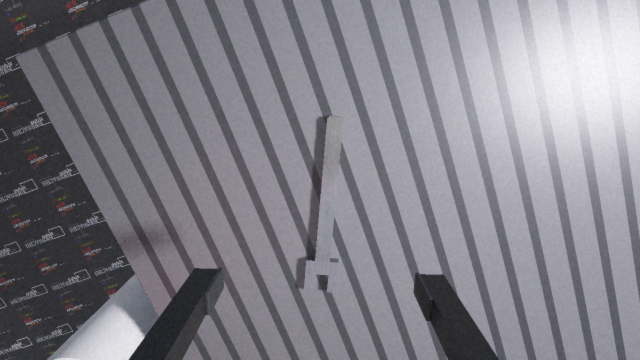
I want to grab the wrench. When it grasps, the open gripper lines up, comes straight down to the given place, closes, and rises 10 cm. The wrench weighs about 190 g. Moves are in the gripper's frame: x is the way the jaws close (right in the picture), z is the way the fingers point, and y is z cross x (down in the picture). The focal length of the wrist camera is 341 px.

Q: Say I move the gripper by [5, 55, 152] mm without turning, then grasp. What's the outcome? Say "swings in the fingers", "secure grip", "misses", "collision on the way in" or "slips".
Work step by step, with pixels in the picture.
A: Open fingertips: [276, 245] and [374, 247]
Their height above the table: 6 mm
Way in: clear.
The fingers overlap it by 3 mm from their tips.
Width at the pads: 14 mm
Once gripped, the pads press on it head-on.
Weight: about 190 g
Center of mass: [326, 216], 30 mm horizontally from the middle of where it's gripped
The pads can hold that.
Answer: secure grip

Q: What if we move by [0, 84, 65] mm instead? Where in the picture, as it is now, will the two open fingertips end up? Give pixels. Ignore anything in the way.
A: [253, 331] and [381, 334]

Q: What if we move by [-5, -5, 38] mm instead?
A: [232, 236] and [390, 240]
